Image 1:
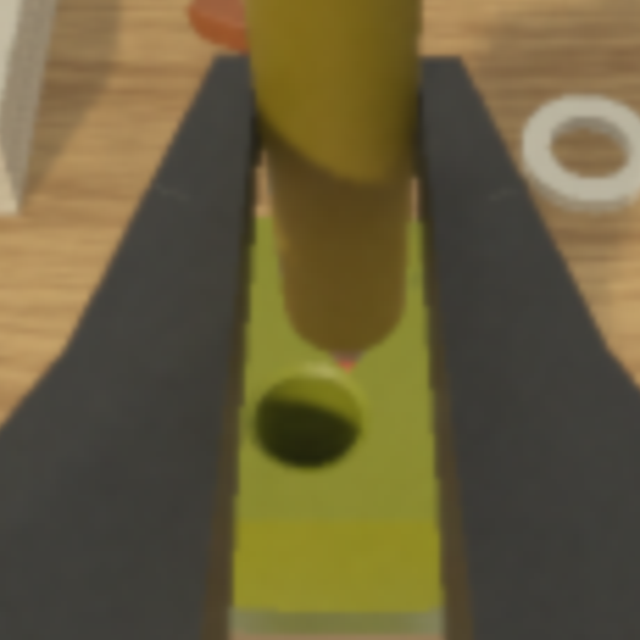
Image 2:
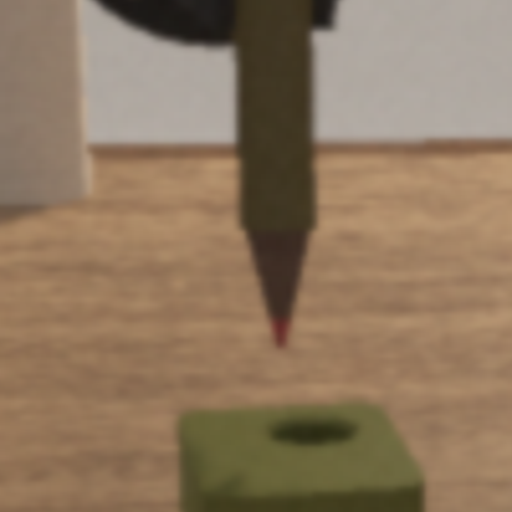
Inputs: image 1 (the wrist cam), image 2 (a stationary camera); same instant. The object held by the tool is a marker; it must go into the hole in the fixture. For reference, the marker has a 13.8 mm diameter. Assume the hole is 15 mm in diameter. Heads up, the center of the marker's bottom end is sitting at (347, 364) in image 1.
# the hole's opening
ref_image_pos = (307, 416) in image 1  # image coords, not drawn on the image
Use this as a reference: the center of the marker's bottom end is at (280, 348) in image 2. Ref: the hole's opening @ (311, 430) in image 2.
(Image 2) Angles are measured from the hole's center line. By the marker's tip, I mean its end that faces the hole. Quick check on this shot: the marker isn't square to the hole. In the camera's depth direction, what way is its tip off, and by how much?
Toward the camera, 9°
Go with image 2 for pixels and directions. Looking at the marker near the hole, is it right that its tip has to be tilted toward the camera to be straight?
No
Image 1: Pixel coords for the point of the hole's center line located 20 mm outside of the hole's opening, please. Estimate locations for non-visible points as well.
(305, 343)
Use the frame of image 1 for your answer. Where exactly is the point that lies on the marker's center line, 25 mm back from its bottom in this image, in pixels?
(344, 285)
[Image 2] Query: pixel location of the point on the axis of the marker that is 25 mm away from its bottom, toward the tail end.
(277, 208)
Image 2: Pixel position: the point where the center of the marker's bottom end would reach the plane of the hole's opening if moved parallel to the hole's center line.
(282, 430)
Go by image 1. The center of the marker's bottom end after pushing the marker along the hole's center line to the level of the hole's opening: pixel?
(346, 420)
